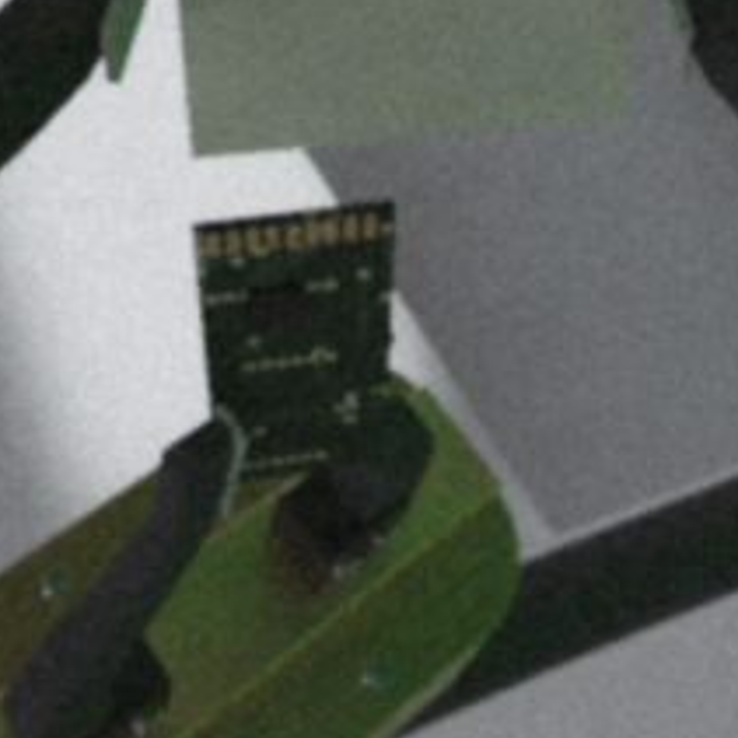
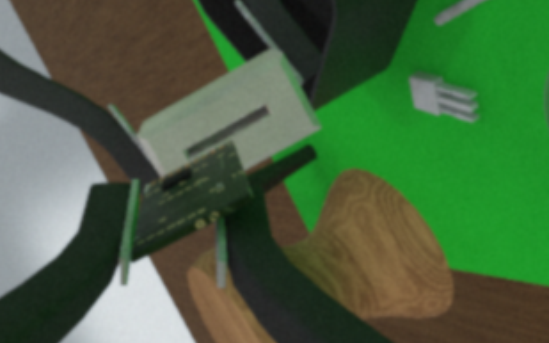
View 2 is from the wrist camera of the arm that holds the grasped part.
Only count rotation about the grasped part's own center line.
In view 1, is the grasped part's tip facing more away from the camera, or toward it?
toward
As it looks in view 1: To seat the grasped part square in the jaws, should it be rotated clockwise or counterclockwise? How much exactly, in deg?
counterclockwise, 29 deg
